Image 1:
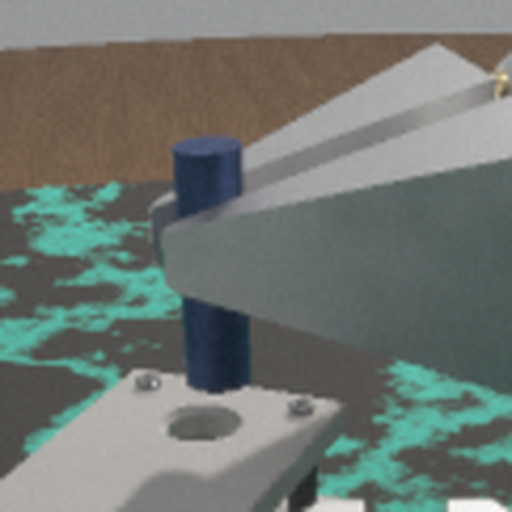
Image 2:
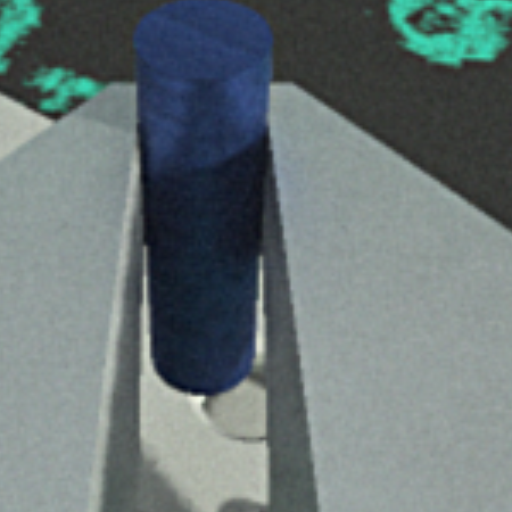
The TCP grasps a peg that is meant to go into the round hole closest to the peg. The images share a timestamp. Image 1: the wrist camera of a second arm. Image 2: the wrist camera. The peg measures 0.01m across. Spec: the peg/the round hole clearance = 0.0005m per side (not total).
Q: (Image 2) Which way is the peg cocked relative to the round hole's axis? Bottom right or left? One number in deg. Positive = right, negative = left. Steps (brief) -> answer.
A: Bottom at (203, 353)
30 mm back along its center line: (202, 111)
If it were straight, that would be at (195, 117)
The difference has a component of 7.3 px right
At about 13.16 px/mm, that's 7.3 / 13.16 = 0.6 mm
Its top leans asin(0.6 / 30) = 1° that way, so its bottom points left
Answer: -1
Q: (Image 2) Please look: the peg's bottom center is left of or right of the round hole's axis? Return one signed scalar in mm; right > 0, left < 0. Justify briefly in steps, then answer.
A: Bottom at (203, 353), round hole at (251, 387)
Gap along the axis ≈ 9.2 mm
Pushed straight in, it lands at (204, 406)
Its miss has a component of 47.2 px left
Scale that way ≈ 9.72 px/mm
Offset = 47.2 / 9.72 = 4.9 mm
Answer: -4.9
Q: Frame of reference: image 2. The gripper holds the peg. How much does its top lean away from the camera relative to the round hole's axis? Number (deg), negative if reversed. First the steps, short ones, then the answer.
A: If it were straight, the peg would be seen about 36° from end-on
It's seen about 38° from end-on
Its top leans 38 - 36 = 2° away from the camera, so its bottom points towards the camera
Answer: 2
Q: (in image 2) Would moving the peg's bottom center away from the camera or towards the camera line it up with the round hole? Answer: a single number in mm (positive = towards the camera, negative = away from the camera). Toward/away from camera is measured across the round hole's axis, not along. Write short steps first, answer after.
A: Image 2: bottom at (203, 353), round hole at (251, 387)
Image 1: bottom at (219, 380), round hole at (200, 422)
Let g be the gap along the axis, d the offset away from image 2's camera, and s the offset to the right in image 2
s ≈ -4.9 mm
In image 2 it looks 3.1 mm out along the axis: 0.57 g + 0.82 d + 0.03 s = 3.1
In image 1 it looks 6.3 mm out along the axis: 0.9 g - 0.06 d + 0.43 s = 6.3
Solving: g = 9.2 mm, d = -2.4 mm
Answer: -2.4
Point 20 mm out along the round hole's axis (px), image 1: (196, 304)
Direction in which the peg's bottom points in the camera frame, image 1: [-0.01, 0.85, 0.53]
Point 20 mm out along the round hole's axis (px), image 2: (255, 260)
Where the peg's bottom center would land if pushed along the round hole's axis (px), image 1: (221, 434)
